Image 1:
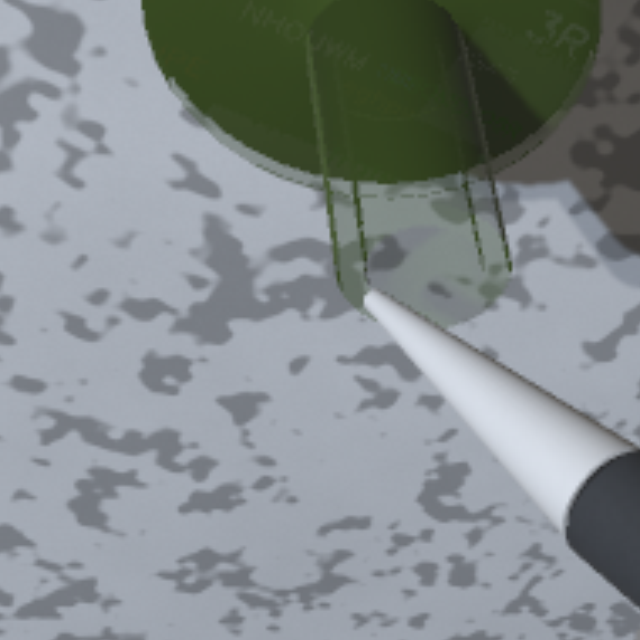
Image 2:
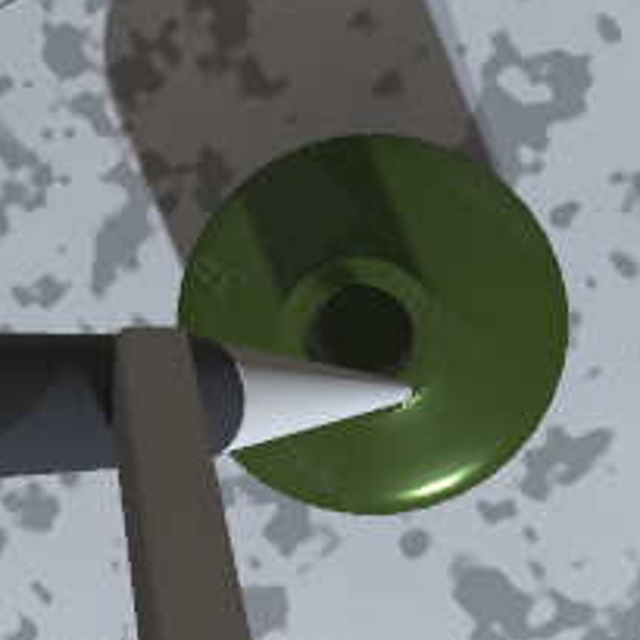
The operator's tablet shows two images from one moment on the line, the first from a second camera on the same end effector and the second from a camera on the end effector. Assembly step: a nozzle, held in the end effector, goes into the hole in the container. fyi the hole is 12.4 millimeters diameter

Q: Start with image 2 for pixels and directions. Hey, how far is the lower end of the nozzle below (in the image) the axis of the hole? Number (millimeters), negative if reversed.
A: 5
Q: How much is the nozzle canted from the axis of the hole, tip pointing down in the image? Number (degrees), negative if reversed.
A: 2.0
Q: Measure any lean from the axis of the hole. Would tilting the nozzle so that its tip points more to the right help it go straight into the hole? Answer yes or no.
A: no
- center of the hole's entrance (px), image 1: (425, 270)
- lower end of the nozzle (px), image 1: (372, 298)
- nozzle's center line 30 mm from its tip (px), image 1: (574, 468)
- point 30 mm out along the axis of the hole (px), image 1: (463, 490)
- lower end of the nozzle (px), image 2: (402, 391)
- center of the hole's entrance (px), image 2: (358, 338)
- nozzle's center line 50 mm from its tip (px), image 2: (87, 402)
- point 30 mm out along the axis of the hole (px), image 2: (348, 352)
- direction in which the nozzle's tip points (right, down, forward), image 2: [0.73, 0.00, 0.69]
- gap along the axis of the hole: 8 mm
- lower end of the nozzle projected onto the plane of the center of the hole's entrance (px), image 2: (403, 385)
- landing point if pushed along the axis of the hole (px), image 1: (364, 242)
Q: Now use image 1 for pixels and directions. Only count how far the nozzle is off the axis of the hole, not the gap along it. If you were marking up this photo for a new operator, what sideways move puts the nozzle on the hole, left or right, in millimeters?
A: Right, 6 mm
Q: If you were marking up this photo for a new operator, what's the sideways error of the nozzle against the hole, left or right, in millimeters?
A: Left, 6 mm
